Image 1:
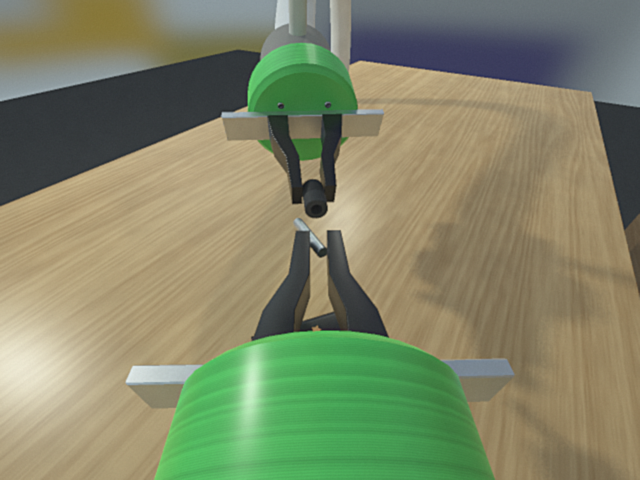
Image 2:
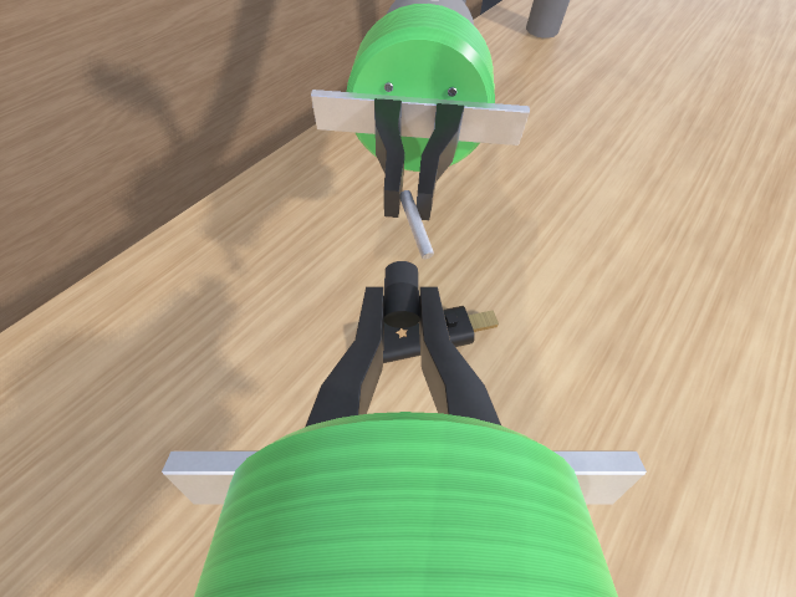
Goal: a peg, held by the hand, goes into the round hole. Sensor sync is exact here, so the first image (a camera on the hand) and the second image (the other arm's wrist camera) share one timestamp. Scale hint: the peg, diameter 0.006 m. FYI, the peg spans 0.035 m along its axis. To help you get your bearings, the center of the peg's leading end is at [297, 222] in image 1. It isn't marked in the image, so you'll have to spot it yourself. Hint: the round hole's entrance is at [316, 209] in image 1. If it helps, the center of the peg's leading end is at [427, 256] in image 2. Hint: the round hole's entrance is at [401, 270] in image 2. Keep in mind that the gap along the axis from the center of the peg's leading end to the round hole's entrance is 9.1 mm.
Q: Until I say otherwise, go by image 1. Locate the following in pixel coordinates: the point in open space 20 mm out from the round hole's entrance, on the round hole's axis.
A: [320, 231]

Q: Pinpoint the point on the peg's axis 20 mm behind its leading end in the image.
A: [311, 238]

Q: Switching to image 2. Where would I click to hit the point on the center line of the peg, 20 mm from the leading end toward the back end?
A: [414, 219]

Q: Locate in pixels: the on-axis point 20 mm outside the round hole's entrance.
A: [401, 234]

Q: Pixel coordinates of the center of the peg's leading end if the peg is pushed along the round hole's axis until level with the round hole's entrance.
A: [428, 272]

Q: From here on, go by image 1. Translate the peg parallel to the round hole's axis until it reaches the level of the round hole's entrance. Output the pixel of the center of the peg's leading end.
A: [296, 213]

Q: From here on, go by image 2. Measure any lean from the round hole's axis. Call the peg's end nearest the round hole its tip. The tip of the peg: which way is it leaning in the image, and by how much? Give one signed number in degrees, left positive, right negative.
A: -16°

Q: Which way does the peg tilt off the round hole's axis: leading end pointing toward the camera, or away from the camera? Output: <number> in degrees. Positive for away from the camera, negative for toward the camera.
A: 11

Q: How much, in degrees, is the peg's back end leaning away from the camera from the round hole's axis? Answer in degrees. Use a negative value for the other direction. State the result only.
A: -11

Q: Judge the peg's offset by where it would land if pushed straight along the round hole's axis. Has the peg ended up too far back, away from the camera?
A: Yes

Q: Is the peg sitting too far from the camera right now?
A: Yes

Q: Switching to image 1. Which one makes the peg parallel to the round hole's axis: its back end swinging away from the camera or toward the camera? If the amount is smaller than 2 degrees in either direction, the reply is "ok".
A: Away

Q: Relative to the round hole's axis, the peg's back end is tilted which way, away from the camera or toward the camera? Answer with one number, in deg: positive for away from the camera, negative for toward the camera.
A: -9
